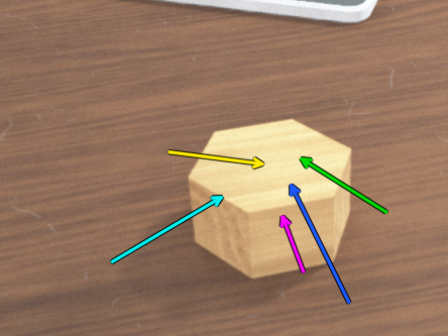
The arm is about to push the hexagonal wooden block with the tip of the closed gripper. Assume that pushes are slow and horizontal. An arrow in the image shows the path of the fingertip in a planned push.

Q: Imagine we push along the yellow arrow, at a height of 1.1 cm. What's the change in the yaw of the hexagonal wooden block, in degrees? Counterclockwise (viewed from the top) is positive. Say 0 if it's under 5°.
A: -23
